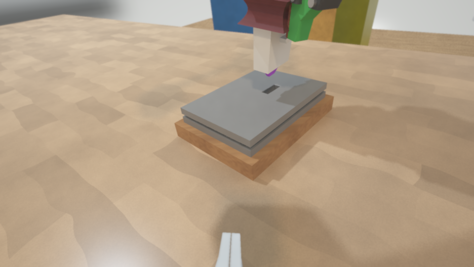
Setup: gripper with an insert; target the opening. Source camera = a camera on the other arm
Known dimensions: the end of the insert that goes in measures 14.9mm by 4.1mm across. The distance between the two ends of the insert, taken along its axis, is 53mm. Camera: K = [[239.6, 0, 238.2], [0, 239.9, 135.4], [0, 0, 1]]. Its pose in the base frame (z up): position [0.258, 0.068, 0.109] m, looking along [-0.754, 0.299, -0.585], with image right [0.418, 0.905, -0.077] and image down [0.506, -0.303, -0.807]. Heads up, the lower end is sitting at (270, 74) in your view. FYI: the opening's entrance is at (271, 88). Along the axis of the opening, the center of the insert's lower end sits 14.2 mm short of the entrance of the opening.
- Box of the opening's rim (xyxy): [261, 84, 280, 93]
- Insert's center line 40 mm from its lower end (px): (276, 16)
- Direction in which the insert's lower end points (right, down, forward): [0.00, 0.76, 0.64]
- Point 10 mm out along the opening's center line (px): (271, 77)
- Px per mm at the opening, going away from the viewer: 0.5
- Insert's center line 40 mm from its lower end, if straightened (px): (270, 15)
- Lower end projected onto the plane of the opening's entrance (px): (270, 91)
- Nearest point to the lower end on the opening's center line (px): (271, 71)
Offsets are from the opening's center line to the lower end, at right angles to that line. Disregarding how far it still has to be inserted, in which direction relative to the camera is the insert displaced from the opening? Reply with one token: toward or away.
toward
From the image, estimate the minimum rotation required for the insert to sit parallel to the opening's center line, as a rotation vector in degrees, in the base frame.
[2, -6, 0]
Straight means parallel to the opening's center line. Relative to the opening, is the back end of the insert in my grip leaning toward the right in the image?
Yes
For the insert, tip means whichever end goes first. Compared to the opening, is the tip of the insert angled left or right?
Left.
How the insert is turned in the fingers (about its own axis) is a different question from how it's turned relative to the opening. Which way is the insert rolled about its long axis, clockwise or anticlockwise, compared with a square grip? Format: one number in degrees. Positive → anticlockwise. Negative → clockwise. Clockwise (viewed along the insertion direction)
+28
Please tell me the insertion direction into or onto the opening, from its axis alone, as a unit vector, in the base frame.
[0.00, 0.00, -1.00]
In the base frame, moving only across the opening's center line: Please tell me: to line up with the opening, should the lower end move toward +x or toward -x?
-x
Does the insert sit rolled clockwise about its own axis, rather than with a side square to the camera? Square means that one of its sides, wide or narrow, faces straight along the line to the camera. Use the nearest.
Yes
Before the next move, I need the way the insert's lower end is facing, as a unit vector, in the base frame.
[-0.10, -0.04, -0.99]
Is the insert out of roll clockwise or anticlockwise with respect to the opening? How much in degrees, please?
Anticlockwise, 5 degrees
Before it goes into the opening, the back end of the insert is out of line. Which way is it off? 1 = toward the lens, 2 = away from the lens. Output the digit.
1
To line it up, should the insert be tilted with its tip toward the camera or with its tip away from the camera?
Tilt it 4° with its tip toward the camera.
